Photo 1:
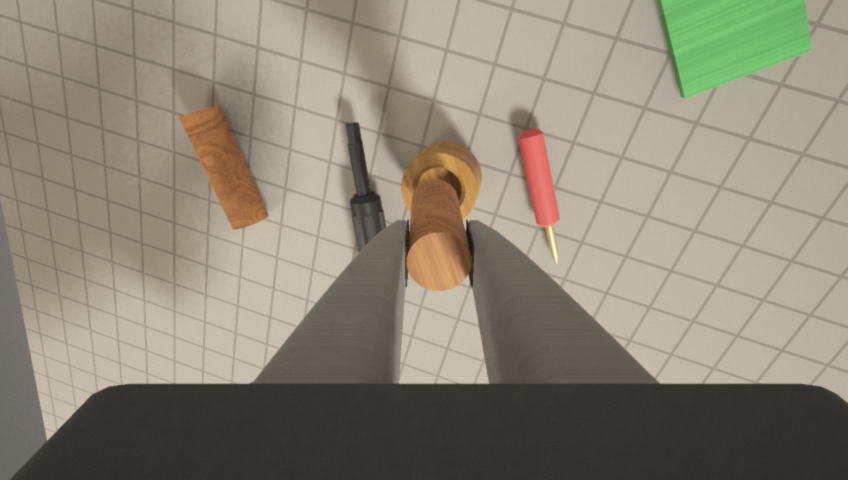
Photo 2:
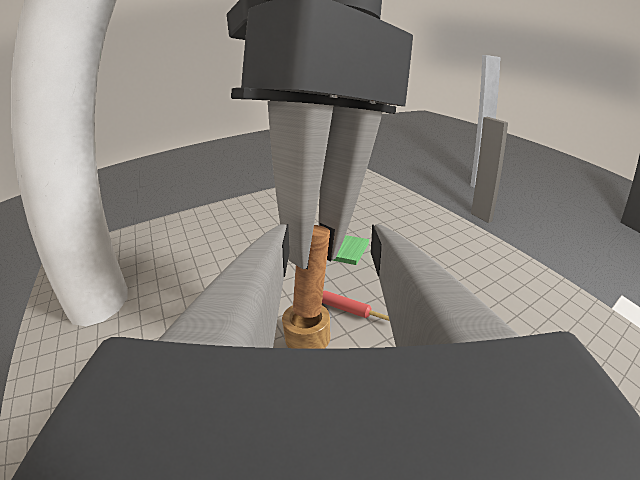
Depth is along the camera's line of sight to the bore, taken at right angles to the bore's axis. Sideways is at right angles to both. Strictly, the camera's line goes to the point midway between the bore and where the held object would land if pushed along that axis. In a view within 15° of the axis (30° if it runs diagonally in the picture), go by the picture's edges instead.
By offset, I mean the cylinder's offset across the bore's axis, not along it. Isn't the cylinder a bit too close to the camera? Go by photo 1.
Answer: No
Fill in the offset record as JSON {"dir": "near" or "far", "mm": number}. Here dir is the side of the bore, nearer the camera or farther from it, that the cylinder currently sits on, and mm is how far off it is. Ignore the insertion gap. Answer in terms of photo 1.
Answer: {"dir": "far", "mm": 2.1}
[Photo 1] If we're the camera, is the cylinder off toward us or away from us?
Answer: away from us
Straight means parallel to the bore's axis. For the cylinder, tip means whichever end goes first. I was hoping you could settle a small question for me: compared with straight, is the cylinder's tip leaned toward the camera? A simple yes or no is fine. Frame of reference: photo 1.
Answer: No
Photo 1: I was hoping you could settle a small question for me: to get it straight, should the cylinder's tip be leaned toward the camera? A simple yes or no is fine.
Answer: Yes
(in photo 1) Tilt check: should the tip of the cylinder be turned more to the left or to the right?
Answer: right
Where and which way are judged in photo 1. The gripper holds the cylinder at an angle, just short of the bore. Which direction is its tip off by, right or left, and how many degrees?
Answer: Left, 10 degrees
